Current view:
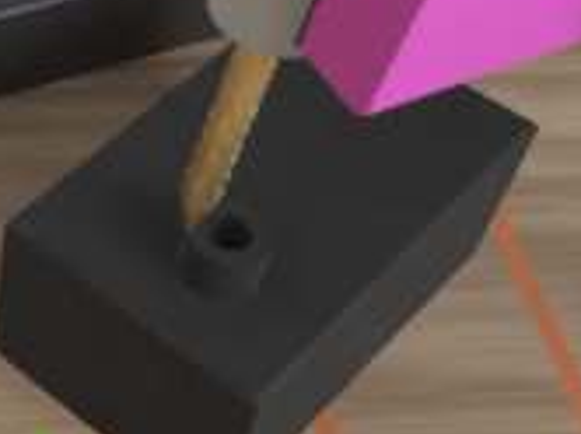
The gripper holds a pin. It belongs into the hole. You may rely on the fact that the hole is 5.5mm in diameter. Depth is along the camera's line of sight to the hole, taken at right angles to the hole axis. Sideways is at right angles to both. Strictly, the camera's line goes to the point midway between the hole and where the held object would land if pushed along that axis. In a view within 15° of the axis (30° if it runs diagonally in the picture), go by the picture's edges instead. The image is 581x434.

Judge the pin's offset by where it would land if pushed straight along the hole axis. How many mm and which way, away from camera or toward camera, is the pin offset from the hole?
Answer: 2.4 mm toward the camera.

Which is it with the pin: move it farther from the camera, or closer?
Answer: Move it farther from the camera, 2.4 mm.

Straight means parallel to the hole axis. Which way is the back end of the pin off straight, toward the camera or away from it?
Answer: Toward the camera, by 2.3°.

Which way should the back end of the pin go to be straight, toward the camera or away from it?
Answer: Away from the camera, by 2.3°.

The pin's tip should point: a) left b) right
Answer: b

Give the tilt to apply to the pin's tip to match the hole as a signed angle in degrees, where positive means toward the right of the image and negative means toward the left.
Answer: +4.1°

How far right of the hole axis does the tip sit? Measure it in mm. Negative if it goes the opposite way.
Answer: -5.1

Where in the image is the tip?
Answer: (185, 228)

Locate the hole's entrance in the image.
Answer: (230, 232)

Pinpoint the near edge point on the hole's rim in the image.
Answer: (225, 249)

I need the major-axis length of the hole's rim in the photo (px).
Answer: 47 px

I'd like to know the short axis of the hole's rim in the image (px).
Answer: 34 px

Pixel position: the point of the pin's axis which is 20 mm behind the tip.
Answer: (229, 120)

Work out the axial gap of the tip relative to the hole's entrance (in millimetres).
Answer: 1.4 mm

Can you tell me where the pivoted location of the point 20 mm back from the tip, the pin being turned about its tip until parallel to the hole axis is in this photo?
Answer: (217, 112)

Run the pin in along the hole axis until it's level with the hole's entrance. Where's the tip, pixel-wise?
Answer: (183, 235)
